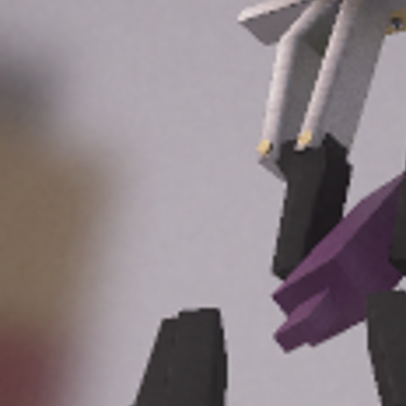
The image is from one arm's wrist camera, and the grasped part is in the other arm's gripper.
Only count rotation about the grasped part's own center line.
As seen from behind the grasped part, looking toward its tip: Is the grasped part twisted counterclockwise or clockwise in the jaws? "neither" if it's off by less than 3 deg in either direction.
Clockwise
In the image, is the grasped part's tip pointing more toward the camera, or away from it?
Toward
